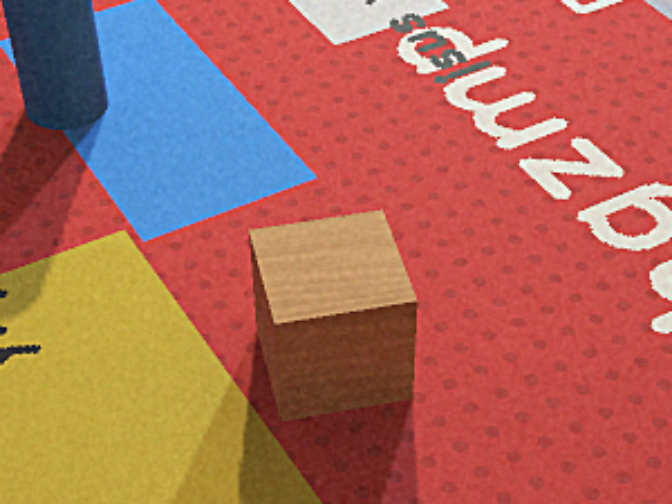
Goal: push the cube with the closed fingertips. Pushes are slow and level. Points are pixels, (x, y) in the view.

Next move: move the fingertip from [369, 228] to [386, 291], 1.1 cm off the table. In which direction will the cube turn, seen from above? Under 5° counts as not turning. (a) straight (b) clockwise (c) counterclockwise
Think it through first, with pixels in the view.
In the view, it goes mostly down.
The center of mass is at [331, 315]. Projected to the push's height, it's at [332, 328].
The push's line passes right of the center of mass.
Pushing down, right of the center of mass, turns it clockwise.
Answer: b
